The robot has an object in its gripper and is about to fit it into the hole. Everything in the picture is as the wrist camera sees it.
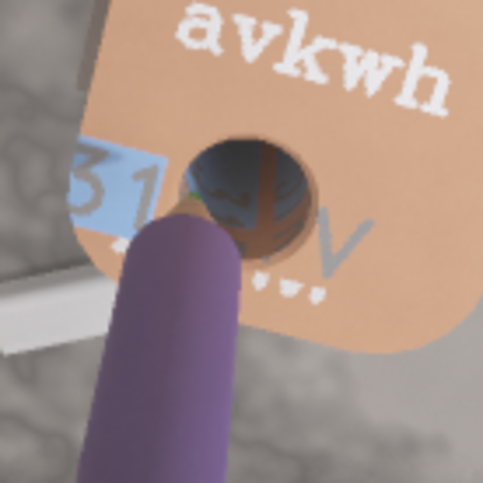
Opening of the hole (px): (244, 203)
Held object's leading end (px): (193, 196)
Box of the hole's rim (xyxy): [178, 140, 310, 263]
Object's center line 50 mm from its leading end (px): (153, 463)
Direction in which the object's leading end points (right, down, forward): [0.00, -0.47, 0.88]
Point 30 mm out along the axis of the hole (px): (233, 339)
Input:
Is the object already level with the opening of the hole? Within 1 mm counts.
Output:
No
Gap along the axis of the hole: 8.2 mm
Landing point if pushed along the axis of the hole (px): (198, 164)
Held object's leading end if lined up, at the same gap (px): (241, 236)
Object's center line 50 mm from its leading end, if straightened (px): (153, 470)
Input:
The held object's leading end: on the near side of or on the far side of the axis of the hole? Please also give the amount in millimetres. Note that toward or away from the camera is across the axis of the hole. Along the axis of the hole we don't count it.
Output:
Near side, 3.6 mm
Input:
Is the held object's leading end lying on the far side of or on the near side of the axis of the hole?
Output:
Near side
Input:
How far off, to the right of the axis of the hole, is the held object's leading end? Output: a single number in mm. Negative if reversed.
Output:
-5.1
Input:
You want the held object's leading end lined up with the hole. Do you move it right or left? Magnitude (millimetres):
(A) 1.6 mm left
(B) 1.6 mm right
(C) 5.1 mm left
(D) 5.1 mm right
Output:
D
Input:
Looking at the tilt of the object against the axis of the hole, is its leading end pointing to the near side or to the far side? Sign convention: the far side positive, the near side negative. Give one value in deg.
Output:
0.7
